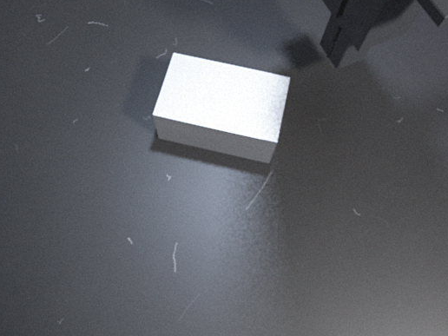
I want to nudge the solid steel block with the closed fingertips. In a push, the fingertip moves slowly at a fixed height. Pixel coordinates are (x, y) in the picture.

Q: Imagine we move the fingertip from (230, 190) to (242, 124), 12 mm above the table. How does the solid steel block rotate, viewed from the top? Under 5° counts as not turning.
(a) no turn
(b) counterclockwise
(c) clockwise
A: b
